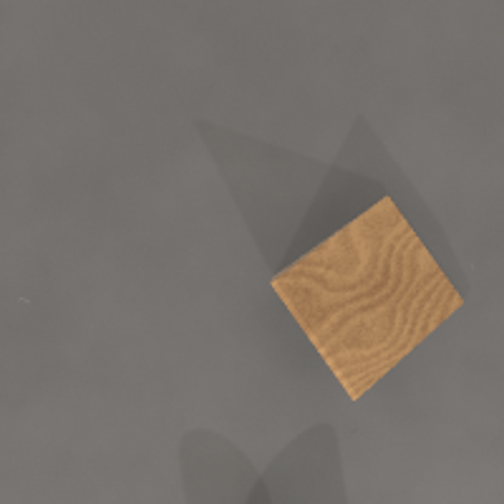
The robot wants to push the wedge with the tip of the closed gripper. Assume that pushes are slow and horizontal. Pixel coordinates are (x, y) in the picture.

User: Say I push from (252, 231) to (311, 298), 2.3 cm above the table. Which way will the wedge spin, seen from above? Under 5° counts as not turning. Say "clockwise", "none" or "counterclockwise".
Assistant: counterclockwise
